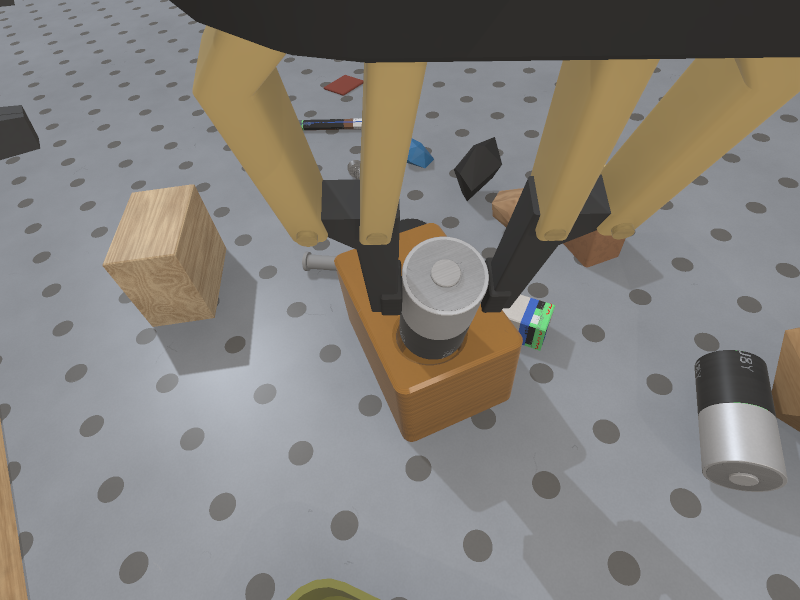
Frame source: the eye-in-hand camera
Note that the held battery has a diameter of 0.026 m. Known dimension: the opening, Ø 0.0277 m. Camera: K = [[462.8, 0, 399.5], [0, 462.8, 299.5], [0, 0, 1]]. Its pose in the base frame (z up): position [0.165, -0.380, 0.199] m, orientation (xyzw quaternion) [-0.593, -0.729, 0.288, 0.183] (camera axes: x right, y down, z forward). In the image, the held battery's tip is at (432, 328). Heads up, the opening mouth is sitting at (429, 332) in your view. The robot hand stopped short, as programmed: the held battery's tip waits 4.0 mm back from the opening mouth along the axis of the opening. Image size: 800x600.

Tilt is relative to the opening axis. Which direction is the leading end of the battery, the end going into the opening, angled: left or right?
left

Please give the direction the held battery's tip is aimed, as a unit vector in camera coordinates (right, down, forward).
[-0.02, 0.38, 0.93]

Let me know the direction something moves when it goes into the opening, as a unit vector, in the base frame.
[0.00, 0.00, -1.00]

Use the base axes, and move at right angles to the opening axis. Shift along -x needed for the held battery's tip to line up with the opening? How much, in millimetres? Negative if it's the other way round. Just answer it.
0.3

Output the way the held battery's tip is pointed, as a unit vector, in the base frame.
[-0.27, -0.15, -0.95]

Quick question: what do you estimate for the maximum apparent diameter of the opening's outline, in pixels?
68 px

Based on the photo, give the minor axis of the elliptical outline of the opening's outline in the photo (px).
55 px

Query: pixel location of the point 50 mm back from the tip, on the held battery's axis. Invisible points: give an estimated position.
(445, 274)

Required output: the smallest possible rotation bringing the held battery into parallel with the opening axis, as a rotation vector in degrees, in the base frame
[9, -16, 0]

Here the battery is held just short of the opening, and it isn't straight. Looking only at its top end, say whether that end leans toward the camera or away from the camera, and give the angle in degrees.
Toward the camera, 18°

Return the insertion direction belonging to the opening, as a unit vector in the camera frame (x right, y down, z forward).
[0.08, 0.64, 0.77]
